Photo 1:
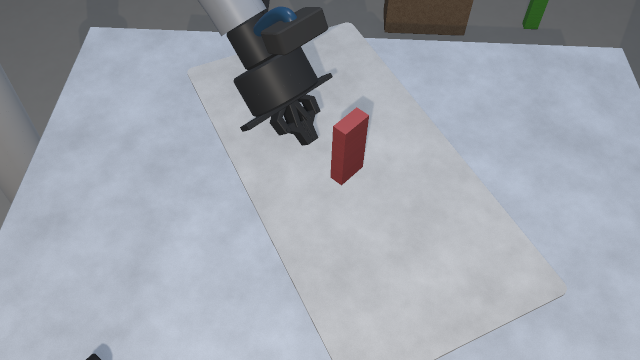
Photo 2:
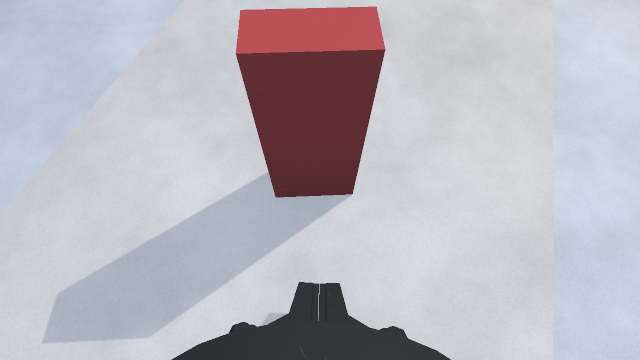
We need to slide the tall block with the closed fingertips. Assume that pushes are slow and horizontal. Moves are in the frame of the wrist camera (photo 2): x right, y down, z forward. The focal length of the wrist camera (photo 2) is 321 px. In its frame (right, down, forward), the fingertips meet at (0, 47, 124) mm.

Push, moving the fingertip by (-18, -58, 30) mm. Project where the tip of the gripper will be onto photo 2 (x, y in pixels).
(280, 157)

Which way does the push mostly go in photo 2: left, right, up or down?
up

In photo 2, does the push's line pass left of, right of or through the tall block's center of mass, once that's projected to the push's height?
Left of it

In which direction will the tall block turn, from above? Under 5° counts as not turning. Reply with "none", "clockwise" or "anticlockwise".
clockwise

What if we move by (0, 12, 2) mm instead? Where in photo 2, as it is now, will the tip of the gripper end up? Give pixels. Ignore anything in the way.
(318, 329)

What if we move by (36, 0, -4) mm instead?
(415, 305)
